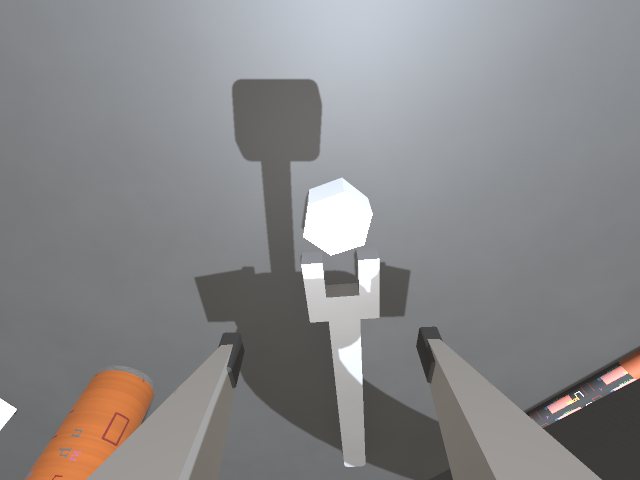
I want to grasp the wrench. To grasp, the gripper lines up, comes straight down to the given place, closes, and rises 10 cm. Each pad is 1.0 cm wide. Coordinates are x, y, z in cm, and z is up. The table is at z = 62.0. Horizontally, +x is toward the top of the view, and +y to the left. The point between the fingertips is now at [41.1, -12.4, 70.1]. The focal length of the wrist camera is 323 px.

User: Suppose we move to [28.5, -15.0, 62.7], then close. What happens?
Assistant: It's held firmly, and lifts cleanly.

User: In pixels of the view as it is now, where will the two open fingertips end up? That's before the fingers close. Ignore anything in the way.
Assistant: [310, 375] and [401, 372]

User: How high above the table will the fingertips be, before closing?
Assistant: 0.7 cm

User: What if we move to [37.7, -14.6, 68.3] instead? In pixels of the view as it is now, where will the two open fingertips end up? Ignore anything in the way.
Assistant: [297, 358] and [439, 354]
